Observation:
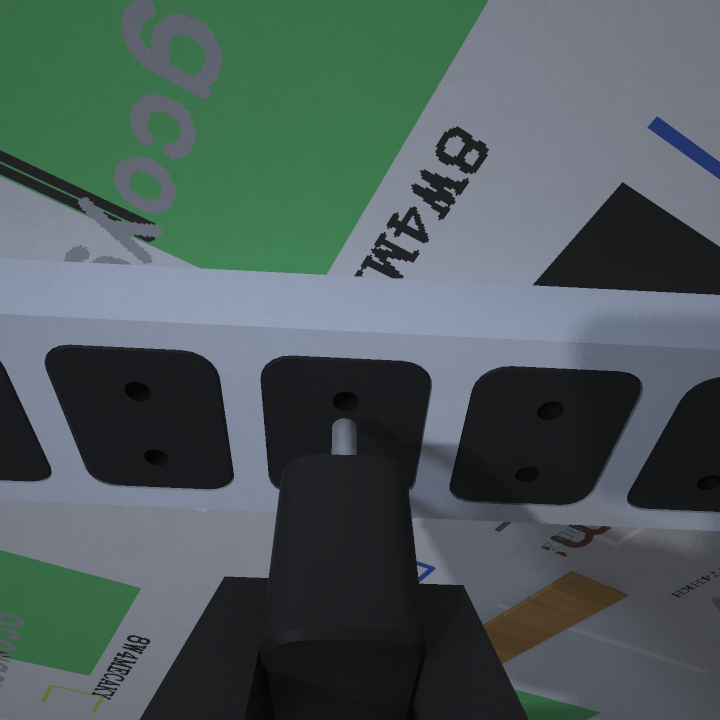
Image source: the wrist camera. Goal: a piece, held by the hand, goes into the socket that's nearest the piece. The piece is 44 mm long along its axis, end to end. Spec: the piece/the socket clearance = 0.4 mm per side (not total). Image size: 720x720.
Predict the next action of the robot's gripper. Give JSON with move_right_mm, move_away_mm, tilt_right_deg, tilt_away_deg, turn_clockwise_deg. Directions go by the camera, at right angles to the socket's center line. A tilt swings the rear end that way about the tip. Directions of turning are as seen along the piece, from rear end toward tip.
{"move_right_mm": -0.1, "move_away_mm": -0.1, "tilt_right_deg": -2, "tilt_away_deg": 1, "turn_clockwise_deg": 1}
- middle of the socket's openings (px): x=344, y=435
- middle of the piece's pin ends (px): x=343, y=459
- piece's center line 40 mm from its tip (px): x=341, y=679
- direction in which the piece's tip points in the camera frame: [-0.02, -0.61, 0.79]
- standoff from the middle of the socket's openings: 6.4 mm
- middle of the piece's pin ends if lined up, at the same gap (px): x=342, y=459
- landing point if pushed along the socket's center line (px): x=344, y=435
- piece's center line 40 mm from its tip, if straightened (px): x=331, y=680
